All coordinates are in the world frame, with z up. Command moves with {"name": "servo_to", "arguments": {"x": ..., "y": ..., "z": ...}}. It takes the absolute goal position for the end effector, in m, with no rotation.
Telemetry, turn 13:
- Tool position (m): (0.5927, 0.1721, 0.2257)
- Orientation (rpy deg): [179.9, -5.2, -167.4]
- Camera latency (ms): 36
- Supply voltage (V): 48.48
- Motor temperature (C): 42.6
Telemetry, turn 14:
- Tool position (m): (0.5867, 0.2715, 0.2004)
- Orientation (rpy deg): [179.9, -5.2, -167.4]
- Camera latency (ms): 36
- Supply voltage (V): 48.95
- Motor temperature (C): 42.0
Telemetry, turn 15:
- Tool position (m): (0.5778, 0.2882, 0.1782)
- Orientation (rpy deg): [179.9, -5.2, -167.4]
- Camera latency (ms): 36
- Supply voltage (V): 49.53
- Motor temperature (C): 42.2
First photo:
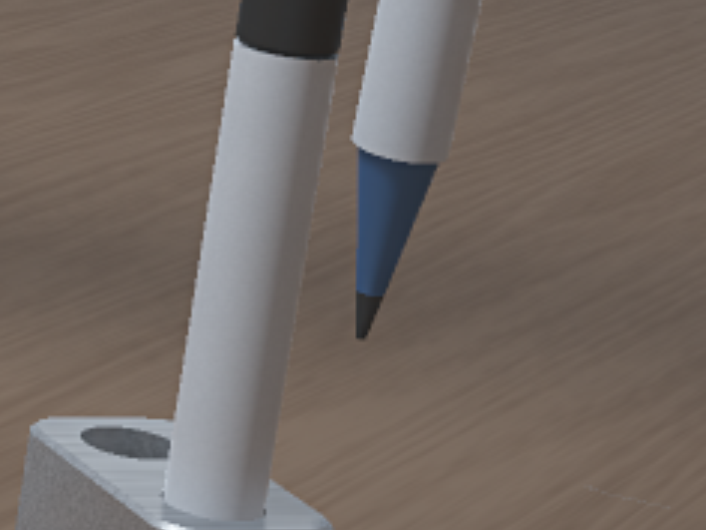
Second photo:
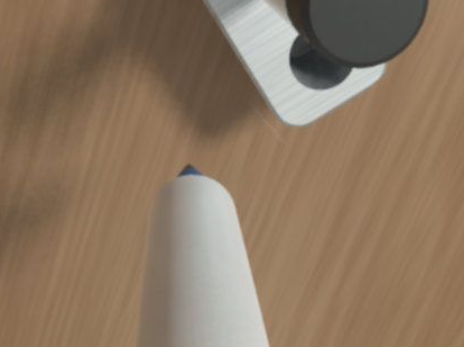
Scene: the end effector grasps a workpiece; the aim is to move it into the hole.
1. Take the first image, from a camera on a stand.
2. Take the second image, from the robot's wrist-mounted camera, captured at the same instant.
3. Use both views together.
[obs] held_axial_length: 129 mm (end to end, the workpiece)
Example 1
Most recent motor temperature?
42.2 C
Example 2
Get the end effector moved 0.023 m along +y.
{"name": "servo_to", "arguments": {"x": 0.5778, "y": 0.3112, "z": 0.1782}}
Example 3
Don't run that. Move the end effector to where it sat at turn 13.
{"name": "servo_to", "arguments": {"x": 0.5927, "y": 0.1721, "z": 0.2257}}
